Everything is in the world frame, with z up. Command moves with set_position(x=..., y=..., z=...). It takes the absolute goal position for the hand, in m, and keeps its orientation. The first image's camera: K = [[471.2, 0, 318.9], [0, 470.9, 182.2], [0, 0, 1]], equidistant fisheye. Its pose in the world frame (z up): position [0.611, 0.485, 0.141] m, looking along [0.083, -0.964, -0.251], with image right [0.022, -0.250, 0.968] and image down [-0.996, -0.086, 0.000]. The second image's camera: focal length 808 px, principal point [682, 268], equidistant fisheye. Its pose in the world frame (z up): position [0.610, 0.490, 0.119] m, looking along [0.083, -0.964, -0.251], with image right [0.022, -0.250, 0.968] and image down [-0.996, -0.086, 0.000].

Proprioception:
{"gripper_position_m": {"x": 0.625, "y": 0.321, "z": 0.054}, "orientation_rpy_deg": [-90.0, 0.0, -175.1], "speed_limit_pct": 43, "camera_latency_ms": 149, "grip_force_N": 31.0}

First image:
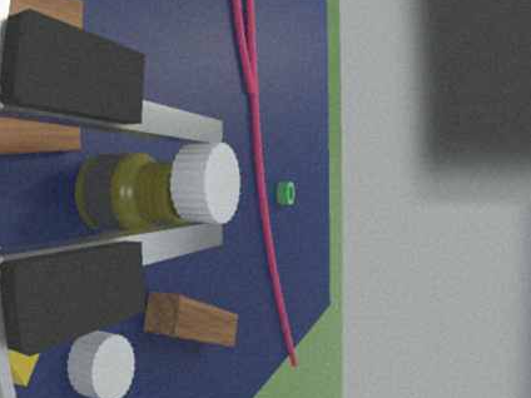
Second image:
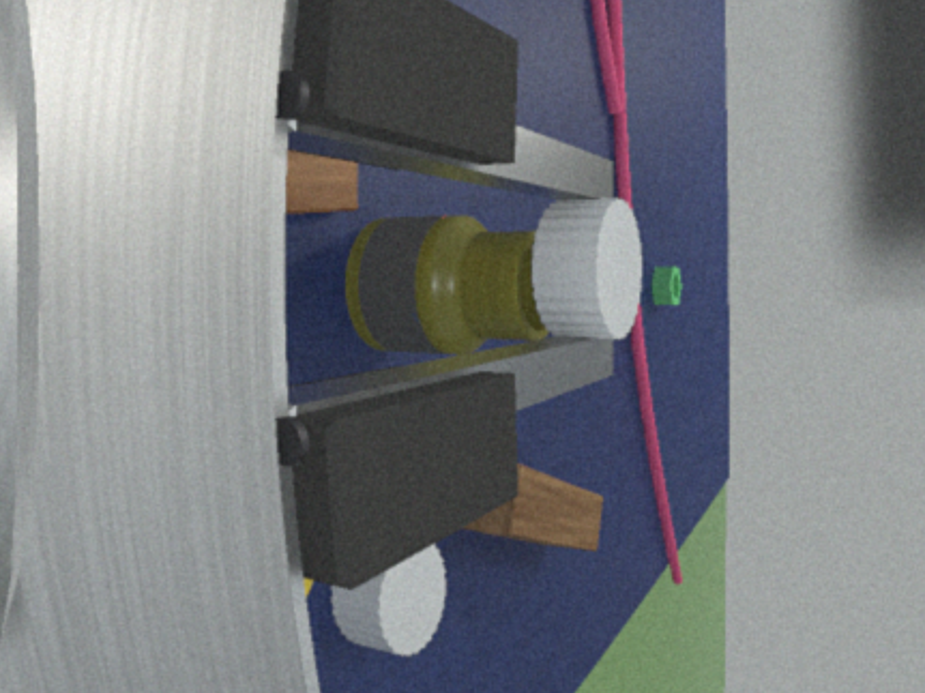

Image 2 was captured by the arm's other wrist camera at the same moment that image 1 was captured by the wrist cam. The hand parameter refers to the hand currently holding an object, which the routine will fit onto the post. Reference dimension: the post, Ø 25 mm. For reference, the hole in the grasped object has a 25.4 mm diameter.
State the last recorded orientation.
[-90.0, 0.0, -175.1]
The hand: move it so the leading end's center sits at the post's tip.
set_position(x=0.622, y=0.316, z=0.047)
